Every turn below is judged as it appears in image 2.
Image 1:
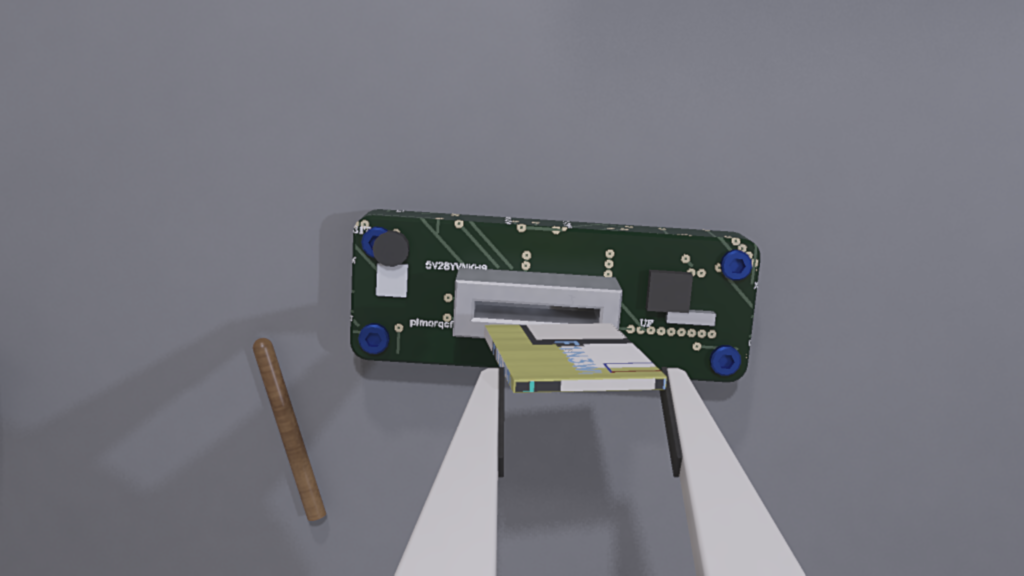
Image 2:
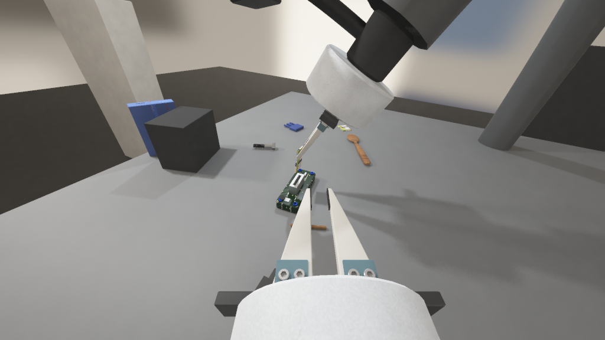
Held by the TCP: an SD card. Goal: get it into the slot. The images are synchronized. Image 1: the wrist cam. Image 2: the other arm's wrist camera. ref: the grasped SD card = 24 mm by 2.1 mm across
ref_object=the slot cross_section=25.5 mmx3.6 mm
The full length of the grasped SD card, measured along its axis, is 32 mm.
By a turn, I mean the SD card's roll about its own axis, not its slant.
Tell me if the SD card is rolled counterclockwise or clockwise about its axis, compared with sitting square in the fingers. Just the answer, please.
clockwise
